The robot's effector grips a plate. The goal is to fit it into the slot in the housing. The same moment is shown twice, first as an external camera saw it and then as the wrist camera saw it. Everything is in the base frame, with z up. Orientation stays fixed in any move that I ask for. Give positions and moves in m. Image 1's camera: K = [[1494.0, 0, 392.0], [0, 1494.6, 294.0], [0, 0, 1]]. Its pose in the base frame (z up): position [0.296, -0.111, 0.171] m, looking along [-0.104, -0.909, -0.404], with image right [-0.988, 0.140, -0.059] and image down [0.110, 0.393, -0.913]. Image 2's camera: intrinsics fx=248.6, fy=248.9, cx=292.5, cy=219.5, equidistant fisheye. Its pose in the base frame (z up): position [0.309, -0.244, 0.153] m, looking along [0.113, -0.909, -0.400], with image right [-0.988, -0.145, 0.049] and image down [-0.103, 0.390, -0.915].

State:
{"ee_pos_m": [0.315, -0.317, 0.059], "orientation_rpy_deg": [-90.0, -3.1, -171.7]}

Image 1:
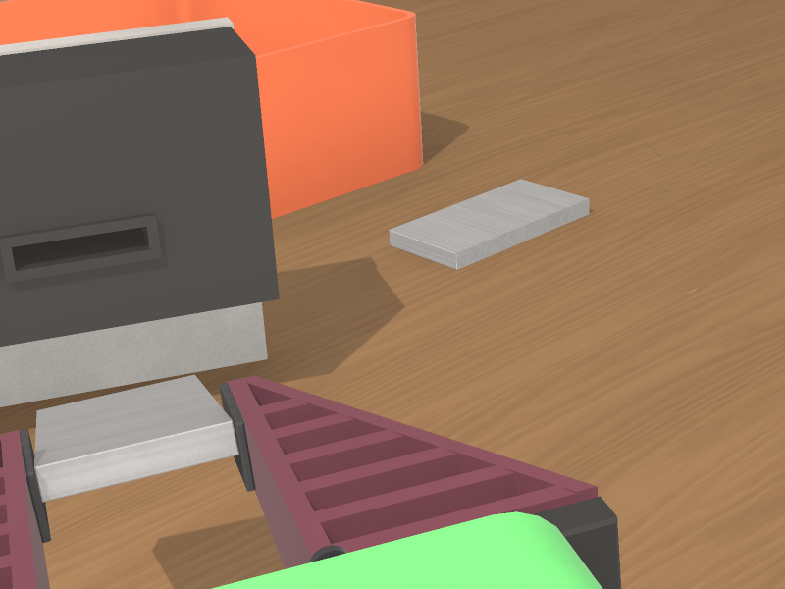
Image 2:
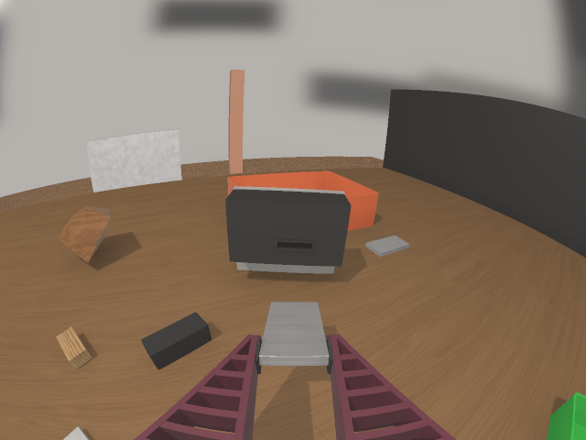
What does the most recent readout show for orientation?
[-90.0, -3.1, -171.7]

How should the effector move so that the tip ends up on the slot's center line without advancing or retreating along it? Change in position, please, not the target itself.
[0.000, 0.000, 0.007]

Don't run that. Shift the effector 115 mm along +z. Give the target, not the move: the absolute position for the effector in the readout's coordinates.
[0.315, -0.317, 0.174]
